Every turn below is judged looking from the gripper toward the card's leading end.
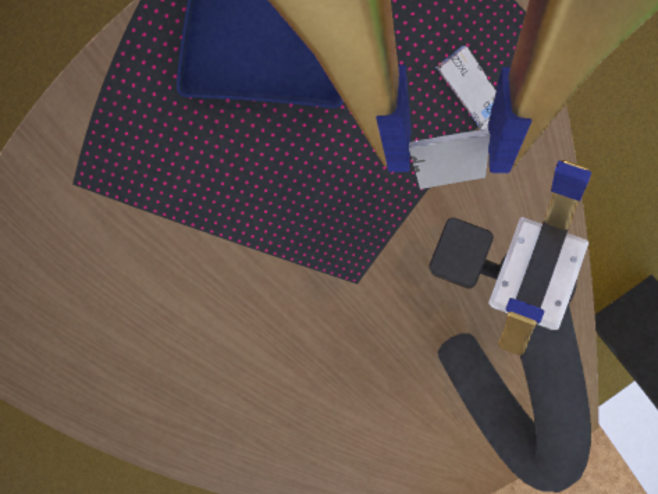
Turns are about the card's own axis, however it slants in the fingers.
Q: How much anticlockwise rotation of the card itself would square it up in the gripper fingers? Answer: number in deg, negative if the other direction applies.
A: -10
